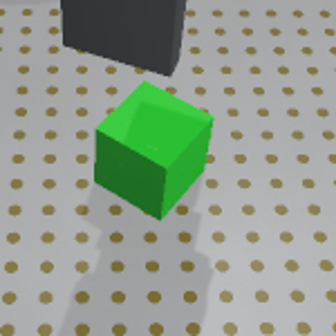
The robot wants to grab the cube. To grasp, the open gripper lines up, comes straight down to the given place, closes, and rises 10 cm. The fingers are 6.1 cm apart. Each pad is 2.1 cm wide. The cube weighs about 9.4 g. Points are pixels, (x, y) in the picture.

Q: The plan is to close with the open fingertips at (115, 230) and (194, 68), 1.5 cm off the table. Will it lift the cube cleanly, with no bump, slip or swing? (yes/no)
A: yes
